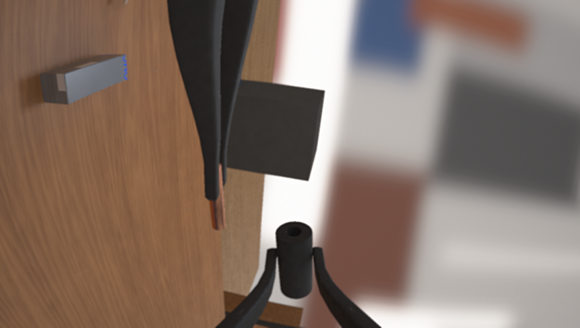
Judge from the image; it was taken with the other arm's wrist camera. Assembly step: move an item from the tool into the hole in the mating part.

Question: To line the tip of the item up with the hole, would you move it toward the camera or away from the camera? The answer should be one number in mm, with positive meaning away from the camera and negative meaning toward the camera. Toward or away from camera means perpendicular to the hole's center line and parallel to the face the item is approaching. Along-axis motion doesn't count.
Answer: -7.0
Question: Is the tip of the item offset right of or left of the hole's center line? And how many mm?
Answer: Left, 33.6 mm
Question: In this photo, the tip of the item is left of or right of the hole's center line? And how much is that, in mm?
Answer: Left, 33.6 mm
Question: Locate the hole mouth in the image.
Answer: x=293, y=231
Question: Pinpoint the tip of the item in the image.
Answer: x=219, y=227
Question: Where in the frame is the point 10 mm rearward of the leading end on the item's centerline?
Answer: x=217, y=209
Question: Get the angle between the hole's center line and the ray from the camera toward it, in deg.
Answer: 51°
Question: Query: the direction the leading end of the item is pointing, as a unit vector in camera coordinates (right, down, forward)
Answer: [-0.04, 0.91, 0.42]
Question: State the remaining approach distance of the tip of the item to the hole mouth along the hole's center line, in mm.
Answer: 2.1 mm
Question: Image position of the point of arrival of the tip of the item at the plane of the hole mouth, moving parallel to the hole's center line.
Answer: x=219, y=231
